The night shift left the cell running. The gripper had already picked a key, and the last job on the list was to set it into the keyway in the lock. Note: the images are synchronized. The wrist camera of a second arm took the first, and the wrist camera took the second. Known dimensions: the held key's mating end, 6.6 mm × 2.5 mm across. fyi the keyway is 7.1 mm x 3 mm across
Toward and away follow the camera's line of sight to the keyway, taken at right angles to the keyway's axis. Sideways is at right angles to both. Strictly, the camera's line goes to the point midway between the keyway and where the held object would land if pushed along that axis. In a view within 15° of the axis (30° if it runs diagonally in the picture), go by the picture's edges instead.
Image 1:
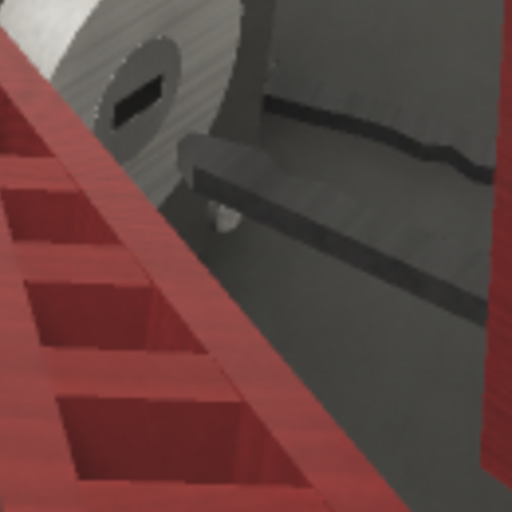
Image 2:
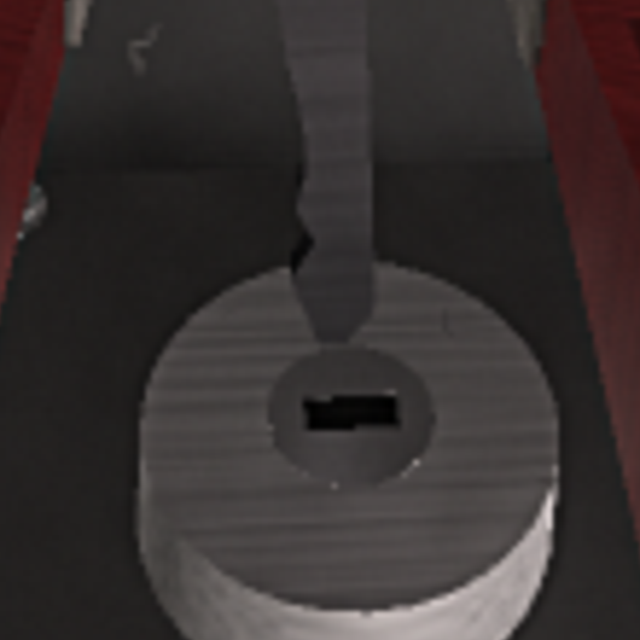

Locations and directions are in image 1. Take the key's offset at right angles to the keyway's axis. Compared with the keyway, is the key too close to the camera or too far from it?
Too far
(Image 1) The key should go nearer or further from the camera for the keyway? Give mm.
Nearer, 3 mm.
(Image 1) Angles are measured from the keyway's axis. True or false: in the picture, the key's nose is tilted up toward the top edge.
False
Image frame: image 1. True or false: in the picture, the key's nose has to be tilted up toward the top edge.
True
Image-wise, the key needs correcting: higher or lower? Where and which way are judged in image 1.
Higher
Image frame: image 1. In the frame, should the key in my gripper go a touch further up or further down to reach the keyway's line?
up
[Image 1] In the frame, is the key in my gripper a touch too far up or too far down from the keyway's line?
down
